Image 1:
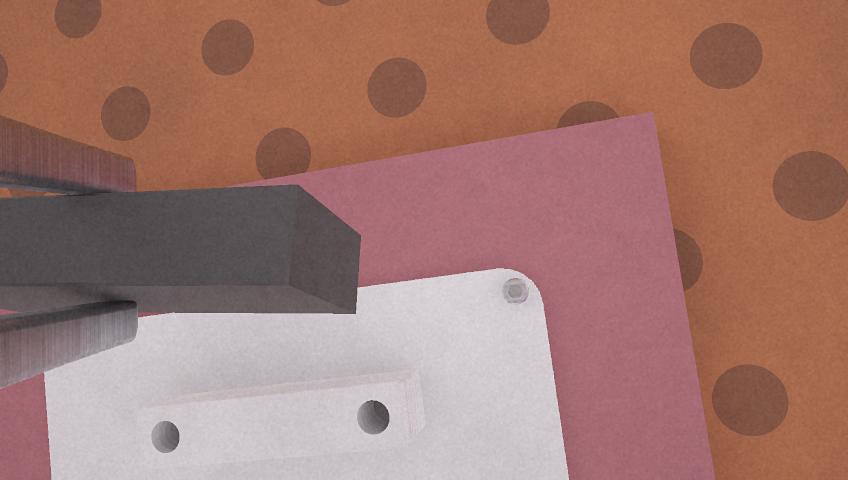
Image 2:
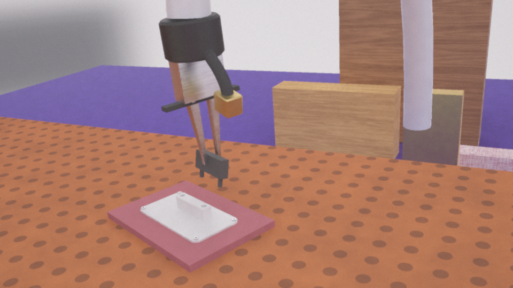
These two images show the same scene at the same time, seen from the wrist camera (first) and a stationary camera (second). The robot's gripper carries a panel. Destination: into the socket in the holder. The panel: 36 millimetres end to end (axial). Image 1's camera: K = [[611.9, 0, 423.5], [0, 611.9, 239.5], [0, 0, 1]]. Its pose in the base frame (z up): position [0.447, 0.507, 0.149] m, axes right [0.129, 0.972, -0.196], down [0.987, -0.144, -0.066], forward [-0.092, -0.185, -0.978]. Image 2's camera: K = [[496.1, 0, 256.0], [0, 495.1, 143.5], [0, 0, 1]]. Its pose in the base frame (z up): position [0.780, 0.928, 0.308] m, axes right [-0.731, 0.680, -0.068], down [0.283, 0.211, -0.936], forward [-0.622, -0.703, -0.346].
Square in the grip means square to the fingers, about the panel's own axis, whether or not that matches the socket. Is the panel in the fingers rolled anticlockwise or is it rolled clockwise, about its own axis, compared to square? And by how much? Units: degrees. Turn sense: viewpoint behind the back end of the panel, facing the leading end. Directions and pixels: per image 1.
0°
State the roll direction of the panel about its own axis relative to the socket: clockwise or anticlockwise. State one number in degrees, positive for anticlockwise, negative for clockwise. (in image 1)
-7
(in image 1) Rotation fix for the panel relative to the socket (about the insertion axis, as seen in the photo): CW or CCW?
CCW
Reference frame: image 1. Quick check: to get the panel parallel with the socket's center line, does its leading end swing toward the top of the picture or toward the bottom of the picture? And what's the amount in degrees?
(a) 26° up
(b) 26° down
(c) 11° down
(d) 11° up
d
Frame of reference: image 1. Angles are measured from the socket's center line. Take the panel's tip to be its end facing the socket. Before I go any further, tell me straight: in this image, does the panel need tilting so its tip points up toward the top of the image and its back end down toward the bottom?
Yes
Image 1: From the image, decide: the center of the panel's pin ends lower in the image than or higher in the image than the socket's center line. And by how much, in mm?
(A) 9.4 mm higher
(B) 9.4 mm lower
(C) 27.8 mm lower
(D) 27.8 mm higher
D
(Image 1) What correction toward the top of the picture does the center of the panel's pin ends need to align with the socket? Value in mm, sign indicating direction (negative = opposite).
-27.8
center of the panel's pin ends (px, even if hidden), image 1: x=221, y=289
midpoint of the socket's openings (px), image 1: x=265, y=427
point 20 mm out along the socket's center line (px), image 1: x=214, y=454
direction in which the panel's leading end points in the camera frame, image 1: [0.22, 0.25, 0.94]
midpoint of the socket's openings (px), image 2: x=192, y=200
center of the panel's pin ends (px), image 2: x=210, y=181
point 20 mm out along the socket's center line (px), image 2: x=191, y=186
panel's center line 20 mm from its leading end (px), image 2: x=211, y=166
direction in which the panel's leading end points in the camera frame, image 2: [-0.07, 0.97, 0.21]
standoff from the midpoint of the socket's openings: 16.6 mm
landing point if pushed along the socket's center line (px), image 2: x=211, y=193
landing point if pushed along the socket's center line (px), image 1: x=262, y=288
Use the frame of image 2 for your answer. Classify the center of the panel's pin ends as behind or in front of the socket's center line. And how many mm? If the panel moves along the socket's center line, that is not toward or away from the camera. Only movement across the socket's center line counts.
13.9 mm behind
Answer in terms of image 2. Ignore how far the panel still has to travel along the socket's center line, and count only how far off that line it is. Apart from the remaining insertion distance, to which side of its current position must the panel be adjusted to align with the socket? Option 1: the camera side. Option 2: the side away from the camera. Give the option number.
1
